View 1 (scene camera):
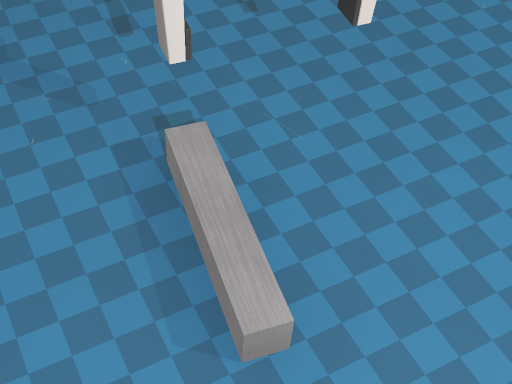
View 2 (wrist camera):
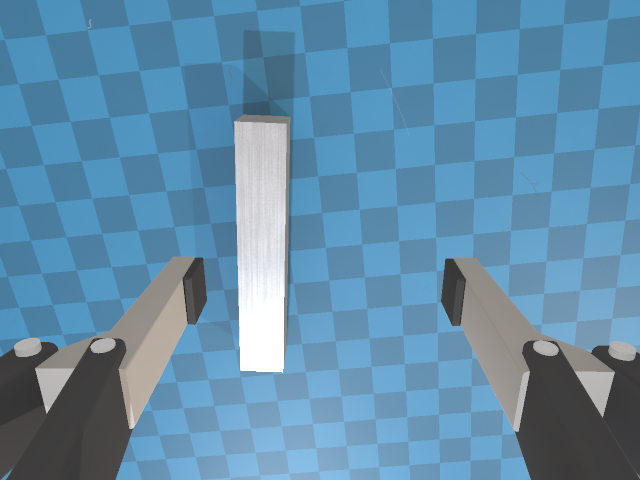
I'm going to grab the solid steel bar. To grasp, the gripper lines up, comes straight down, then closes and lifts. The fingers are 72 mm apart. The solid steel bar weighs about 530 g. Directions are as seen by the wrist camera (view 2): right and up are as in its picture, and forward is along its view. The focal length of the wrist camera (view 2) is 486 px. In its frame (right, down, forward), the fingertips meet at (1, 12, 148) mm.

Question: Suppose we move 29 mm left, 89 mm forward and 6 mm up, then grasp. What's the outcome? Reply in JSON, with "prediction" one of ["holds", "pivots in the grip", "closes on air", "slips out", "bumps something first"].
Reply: {"prediction": "holds"}

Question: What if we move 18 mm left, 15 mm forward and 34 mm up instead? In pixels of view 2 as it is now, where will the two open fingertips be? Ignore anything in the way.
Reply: (162, 173) and (378, 173)

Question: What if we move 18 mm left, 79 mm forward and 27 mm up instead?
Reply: (206, 206) and (361, 207)

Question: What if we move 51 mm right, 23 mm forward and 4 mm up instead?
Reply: (366, 261) and (572, 262)

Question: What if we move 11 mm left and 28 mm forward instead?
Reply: (192, 272) and (391, 273)
